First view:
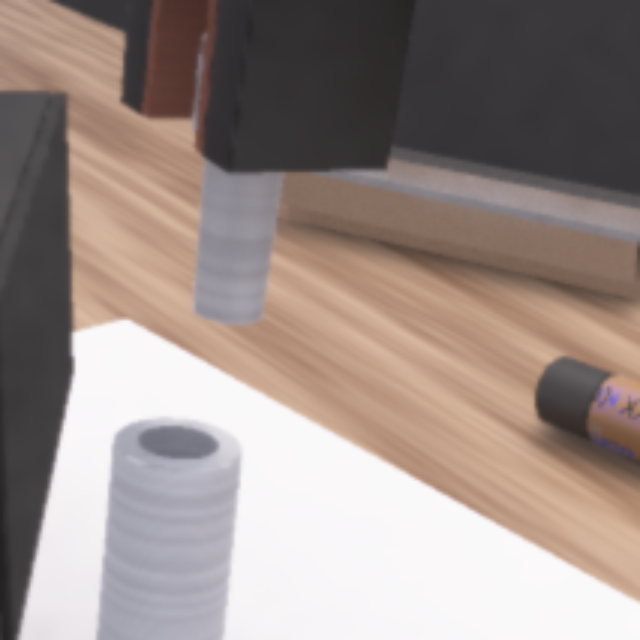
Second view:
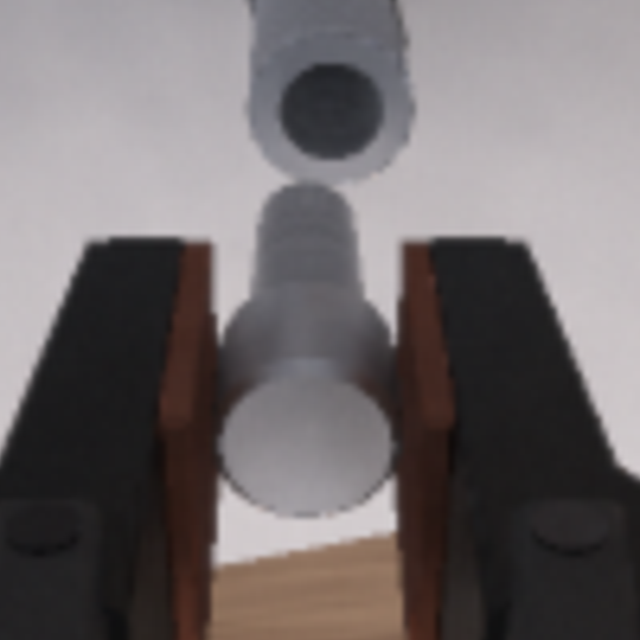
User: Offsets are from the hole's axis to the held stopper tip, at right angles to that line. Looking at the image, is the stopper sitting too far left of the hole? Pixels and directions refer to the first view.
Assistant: No
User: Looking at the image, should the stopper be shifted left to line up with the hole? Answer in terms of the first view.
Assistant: Yes
